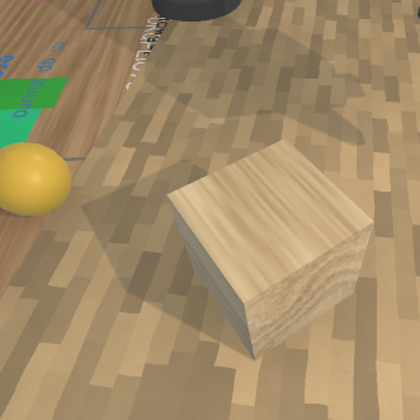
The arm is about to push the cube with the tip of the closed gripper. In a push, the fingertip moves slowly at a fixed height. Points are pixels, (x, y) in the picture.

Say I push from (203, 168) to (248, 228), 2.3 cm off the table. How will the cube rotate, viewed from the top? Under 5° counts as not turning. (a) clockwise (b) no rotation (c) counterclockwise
b
